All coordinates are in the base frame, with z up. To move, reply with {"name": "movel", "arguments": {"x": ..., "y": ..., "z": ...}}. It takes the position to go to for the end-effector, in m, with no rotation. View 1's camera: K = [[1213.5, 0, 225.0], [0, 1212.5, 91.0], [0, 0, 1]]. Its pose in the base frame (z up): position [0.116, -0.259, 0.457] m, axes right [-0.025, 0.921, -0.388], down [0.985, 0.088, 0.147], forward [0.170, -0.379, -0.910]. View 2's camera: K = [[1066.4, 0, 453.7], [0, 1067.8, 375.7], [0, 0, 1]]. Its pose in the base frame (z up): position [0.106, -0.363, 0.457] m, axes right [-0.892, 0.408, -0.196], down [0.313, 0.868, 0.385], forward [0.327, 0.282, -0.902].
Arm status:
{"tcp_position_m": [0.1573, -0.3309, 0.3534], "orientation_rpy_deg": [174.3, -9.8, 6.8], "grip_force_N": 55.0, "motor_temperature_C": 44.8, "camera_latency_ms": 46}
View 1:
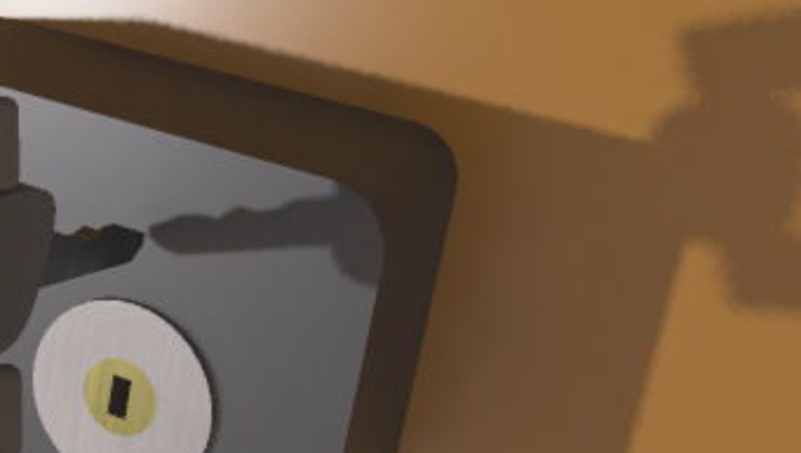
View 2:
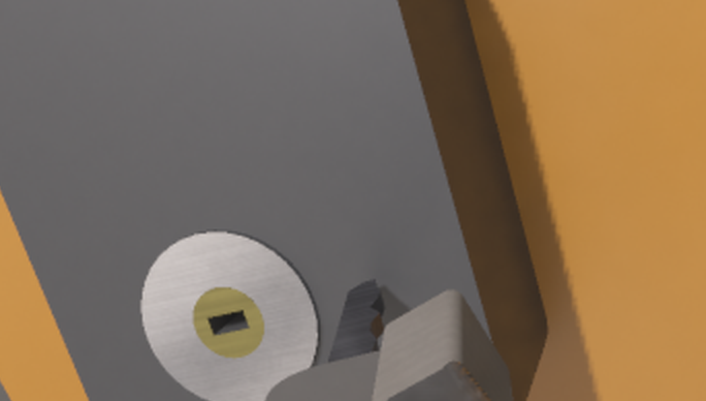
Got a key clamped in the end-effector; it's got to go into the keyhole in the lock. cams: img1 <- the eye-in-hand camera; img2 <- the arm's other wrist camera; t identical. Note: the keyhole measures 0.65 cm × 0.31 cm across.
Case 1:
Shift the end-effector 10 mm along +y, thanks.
{"name": "movel", "arguments": {"x": 0.1573, "y": -0.3209, "z": 0.3534}}
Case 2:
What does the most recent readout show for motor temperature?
44.8 C
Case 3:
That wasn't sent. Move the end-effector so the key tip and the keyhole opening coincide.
{"name": "movel", "arguments": {"x": 0.1826, "y": -0.3340, "z": 0.3520}}
